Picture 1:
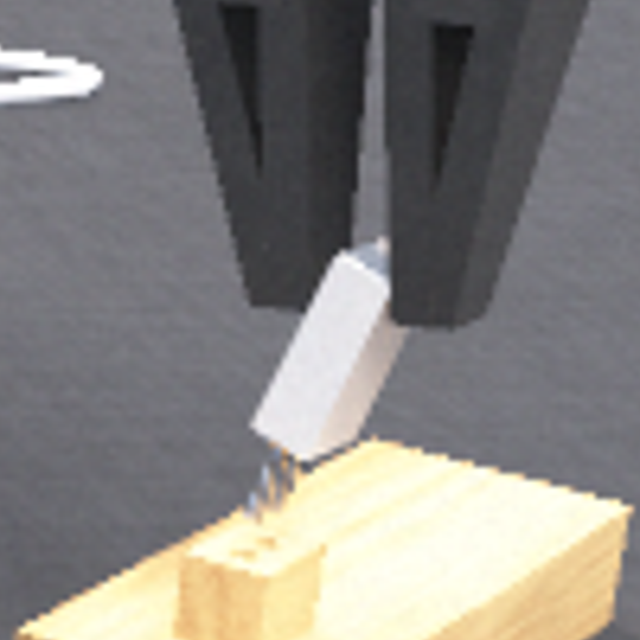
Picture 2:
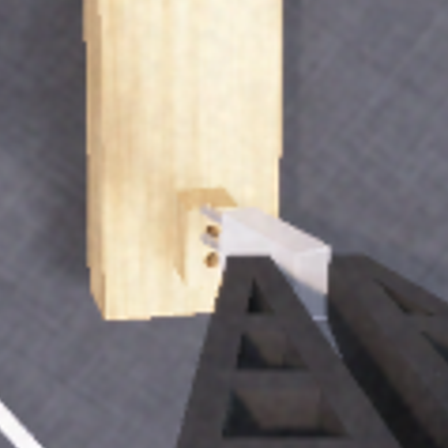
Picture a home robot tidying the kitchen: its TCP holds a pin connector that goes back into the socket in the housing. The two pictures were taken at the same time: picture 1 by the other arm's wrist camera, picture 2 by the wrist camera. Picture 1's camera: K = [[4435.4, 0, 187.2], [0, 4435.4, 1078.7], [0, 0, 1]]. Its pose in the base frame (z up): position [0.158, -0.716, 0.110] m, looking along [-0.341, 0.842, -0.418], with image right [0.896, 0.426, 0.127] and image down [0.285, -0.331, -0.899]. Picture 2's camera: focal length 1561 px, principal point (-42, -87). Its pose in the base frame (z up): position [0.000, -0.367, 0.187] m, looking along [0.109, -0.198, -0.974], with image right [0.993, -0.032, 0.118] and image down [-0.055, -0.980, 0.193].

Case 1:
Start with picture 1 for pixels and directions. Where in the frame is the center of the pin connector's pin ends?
(262, 512)
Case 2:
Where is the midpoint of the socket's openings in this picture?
(255, 547)
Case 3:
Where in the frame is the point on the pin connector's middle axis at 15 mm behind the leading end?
(355, 329)
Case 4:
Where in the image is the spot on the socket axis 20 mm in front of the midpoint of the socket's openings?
(295, 264)
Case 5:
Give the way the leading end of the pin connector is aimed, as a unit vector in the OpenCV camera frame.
[-0.41, 0.77, 0.49]
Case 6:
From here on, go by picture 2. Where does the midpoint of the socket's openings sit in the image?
(212, 247)
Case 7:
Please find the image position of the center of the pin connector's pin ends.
(204, 224)
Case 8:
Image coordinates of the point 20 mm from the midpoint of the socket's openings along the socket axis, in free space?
(263, 322)
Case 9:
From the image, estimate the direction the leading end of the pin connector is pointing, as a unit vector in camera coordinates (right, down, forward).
[-0.43, -0.15, 0.89]
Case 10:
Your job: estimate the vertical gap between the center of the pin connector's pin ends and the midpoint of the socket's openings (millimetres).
1 mm
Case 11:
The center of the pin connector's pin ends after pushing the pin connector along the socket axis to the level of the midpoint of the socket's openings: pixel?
(201, 219)
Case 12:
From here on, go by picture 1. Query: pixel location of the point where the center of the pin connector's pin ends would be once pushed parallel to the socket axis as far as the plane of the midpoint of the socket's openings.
(260, 530)
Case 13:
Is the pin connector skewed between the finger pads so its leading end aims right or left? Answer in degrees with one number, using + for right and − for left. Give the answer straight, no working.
-25
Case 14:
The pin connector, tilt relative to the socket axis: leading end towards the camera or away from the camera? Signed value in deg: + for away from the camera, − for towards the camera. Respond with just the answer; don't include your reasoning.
6
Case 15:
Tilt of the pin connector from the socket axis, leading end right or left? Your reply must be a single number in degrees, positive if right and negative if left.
-17
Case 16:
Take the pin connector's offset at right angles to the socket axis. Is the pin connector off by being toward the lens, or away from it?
Away from the lens, 4 mm.
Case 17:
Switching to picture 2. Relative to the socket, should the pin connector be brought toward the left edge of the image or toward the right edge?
It should be brought toward the right edge.
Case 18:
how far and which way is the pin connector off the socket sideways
1 mm left
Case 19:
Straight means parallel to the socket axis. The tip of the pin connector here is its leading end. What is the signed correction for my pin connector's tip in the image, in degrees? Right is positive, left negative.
18°
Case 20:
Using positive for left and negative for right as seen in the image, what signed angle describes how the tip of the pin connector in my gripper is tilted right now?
18°
